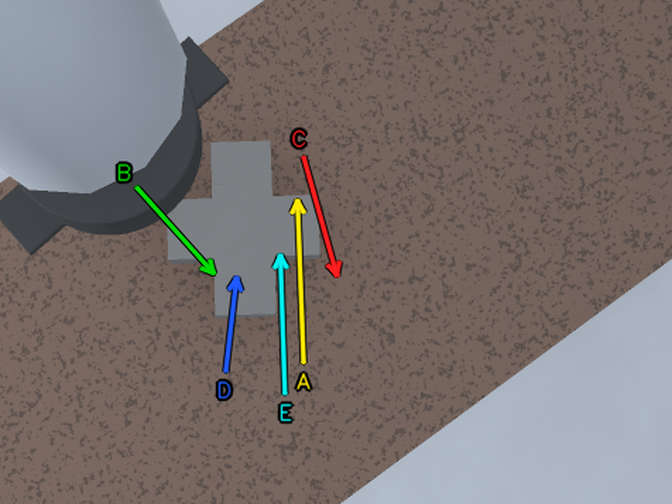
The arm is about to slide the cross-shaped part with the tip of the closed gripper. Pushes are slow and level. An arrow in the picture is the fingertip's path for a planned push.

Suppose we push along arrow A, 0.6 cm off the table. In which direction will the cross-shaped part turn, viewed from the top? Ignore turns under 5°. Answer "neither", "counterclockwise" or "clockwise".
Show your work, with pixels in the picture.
The push goes from (303, 362) to (297, 200).
In the picture, it goes mostly up.
The center of mass is at (243, 229).
The push's line passes right of the center of mass.
Pushing up, right of the center of mass, turns it counterclockwise.
Answer: counterclockwise
